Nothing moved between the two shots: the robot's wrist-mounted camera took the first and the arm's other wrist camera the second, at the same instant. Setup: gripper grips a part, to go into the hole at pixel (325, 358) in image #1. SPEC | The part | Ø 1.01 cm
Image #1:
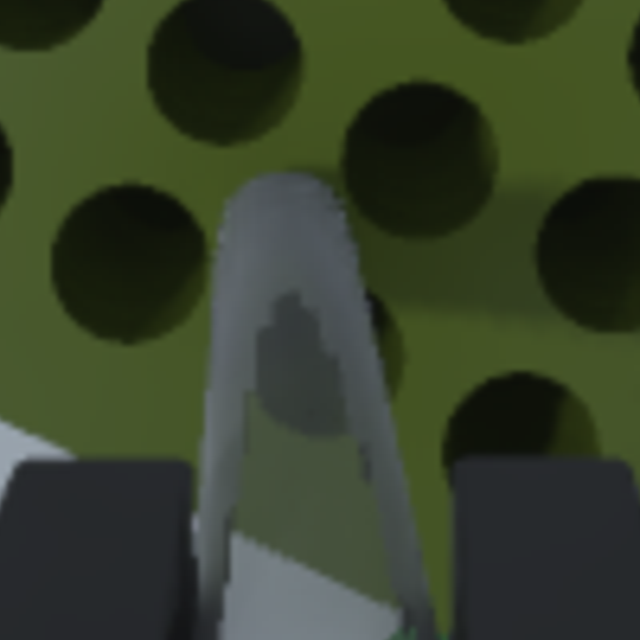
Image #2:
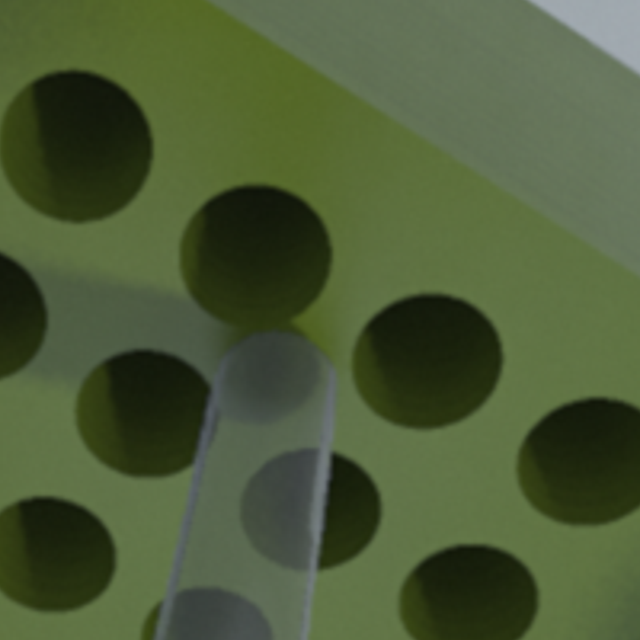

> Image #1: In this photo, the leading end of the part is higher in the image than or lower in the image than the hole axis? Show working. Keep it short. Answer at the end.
Tip at x=284, y=235, hole at x=325, y=358
Gap along the axis ≈ 1.8 mm
Pushed straight in, it lands at x=284, y=230
Its miss has a component of 128.1 px up in the image
Scale that way ≈ 13.22 px/mm
Offset = 128.1 / 13.22 = 9.7 mm
Answer: Higher
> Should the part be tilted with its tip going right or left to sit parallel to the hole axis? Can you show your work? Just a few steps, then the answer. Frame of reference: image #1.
Tip at x=284, y=235
50 mm back along its center line: x=300, y=463
If it were straight, that would be at x=259, y=462
The difference has a component of 41.5 px right
At about 19.6 px/mm, that's 41.5 / 19.6 = 2.1 mm
Its rear end leans asin(2.1 / 50) = 2° that way, so its tip points left
Answer: Right
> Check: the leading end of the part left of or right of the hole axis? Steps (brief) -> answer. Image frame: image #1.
Tip at x=284, y=235, hole at x=325, y=358
Gap along the axis ≈ 1.8 mm
Pushed straight in, it lands at x=284, y=230
Its miss has a component of 41.1 px left
Scale that way ≈ 13.09 px/mm
Offset = 41.1 / 13.09 = 3.1 mm
Answer: Left
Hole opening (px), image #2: x=255, y=258
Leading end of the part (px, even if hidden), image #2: x=276, y=383
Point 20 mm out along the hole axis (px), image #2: x=241, y=374
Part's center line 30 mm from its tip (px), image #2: x=242, y=579
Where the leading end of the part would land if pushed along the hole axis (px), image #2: x=277, y=373
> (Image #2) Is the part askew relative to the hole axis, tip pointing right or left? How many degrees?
Right, 2°
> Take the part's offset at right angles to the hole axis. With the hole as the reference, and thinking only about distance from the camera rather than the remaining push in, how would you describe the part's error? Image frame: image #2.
Further from the camera than the target
